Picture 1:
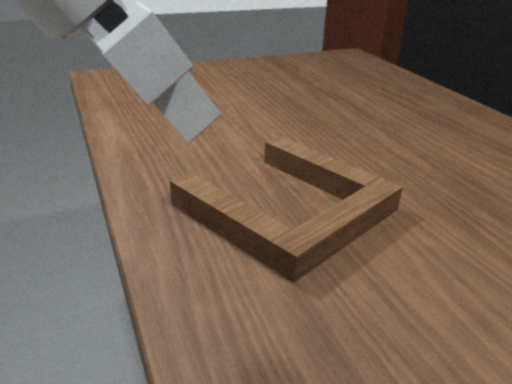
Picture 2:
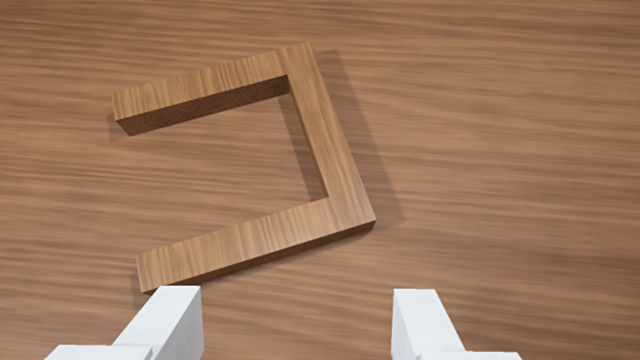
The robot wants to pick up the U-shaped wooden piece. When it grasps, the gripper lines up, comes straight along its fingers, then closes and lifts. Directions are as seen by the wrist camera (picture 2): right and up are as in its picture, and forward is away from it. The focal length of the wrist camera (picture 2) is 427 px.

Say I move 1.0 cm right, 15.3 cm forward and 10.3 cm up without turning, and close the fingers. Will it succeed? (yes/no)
no

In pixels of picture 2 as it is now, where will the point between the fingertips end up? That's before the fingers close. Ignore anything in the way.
(323, 99)

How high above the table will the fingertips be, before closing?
3.4 cm

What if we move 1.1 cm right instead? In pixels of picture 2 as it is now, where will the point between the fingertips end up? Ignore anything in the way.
(328, 317)

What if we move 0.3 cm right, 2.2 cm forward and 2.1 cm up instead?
(307, 246)

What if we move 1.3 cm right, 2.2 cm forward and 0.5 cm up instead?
(334, 286)

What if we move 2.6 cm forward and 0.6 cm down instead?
(300, 310)

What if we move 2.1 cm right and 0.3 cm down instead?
(359, 326)

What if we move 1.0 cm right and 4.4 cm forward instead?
(326, 284)

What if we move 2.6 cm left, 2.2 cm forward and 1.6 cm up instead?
(234, 258)
